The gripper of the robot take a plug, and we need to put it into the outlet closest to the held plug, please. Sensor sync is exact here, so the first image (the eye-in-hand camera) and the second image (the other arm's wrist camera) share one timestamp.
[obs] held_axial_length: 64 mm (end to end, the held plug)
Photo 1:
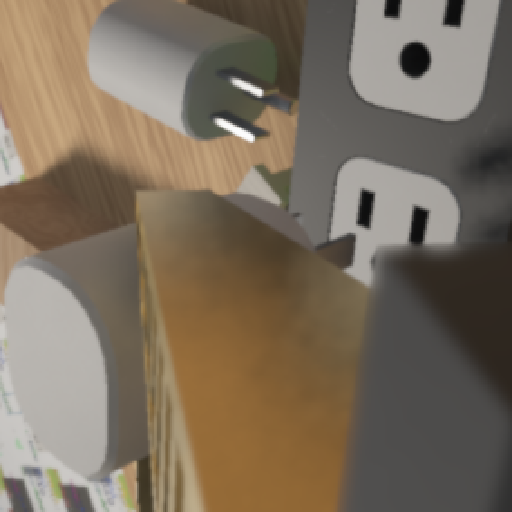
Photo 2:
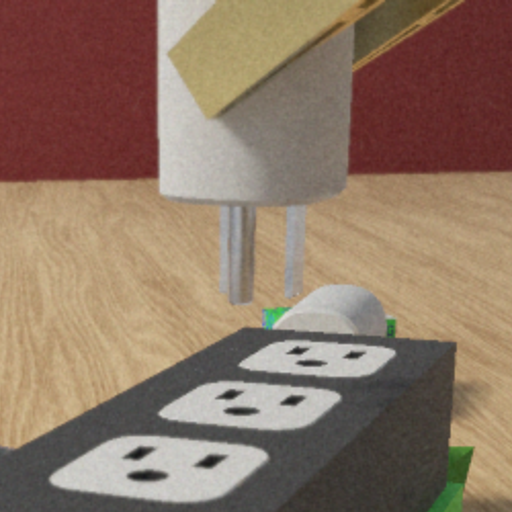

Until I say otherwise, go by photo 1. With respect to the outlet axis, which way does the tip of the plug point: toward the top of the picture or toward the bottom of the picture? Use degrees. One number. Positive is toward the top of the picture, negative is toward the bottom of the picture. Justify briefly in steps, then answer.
Tip at (322, 262)
50 mm back along its center line: (123, 343)
If it were straight, that would be at (121, 342)
The difference has a component of 2.0 px toward the bottom of the picture
At about 6.08 px/mm, that's 2.0 / 6.08 = 0.3 mm
Its rear end leans asin(0.3 / 50) = 0° that way
Final answer: 0
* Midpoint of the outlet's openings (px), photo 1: (387, 240)
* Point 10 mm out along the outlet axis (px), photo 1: (356, 253)
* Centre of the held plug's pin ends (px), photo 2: (251, 298)
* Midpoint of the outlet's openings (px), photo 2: (252, 403)
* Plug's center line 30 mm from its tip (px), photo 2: (255, 124)
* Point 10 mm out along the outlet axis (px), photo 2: (253, 350)
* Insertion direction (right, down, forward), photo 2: [0.01, 0.93, 0.38]
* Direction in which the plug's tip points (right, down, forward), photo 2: [0.00, 0.92, 0.38]
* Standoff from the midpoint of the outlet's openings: 19.5 mm
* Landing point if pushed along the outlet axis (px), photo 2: (250, 402)
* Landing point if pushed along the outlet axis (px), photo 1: (385, 237)
